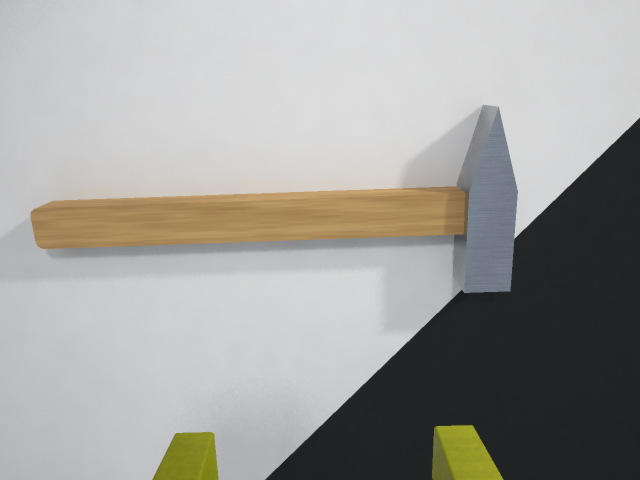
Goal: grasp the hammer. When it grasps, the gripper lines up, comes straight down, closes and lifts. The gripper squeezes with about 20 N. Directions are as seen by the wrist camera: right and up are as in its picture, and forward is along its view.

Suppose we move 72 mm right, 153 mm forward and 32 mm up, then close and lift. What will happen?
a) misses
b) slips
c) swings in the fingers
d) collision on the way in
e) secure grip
e

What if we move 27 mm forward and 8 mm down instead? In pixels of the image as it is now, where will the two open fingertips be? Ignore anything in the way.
(241, 445) and (408, 441)

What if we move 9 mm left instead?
(163, 458) and (379, 453)
